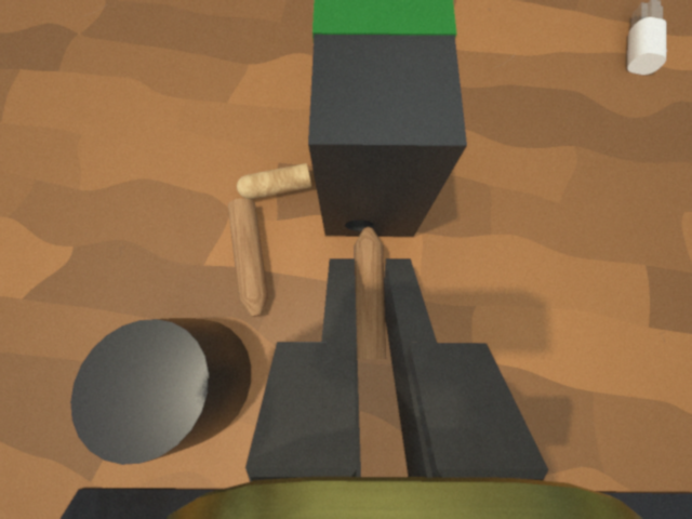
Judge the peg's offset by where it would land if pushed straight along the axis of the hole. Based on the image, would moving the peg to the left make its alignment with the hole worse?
No

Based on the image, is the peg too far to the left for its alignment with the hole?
No
